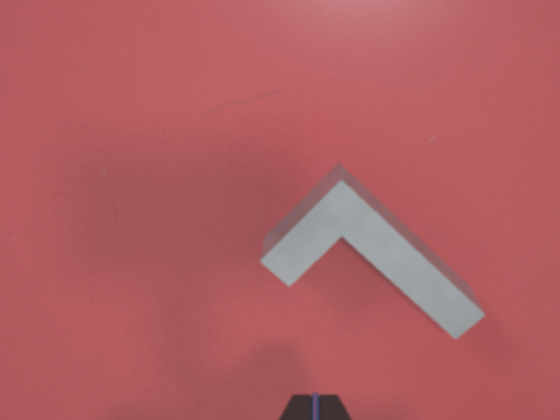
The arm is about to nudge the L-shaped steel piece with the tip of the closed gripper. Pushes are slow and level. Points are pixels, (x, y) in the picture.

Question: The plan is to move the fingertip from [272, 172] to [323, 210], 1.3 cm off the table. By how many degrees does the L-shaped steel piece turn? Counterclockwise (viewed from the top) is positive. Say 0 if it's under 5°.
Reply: 0
